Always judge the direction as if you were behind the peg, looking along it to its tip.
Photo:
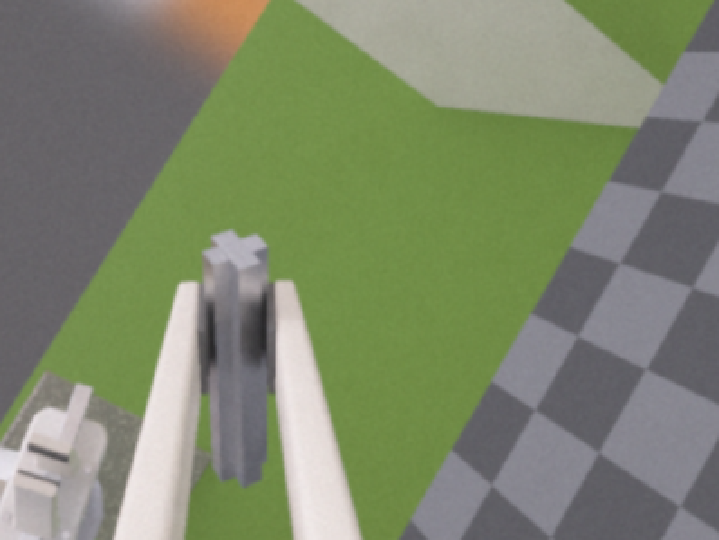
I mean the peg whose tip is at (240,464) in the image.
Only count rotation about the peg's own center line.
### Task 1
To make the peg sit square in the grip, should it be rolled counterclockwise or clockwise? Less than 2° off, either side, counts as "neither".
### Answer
clockwise
